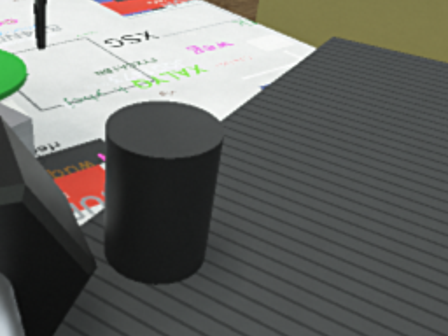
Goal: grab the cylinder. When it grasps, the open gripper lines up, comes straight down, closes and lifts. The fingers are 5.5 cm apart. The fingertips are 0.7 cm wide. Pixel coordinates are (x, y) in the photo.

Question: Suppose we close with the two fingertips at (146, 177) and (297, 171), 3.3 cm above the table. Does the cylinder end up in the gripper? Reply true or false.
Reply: false
